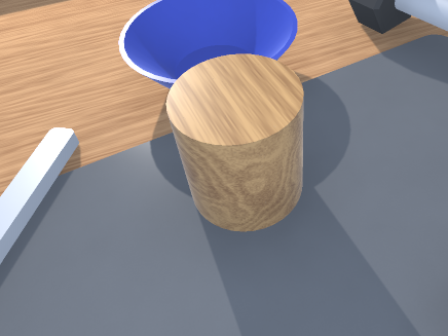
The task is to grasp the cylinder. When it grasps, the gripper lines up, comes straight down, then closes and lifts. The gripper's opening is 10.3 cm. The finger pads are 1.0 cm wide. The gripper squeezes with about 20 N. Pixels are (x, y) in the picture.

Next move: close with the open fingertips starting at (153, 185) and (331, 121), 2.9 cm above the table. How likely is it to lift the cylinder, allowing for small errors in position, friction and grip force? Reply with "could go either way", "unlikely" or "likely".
likely
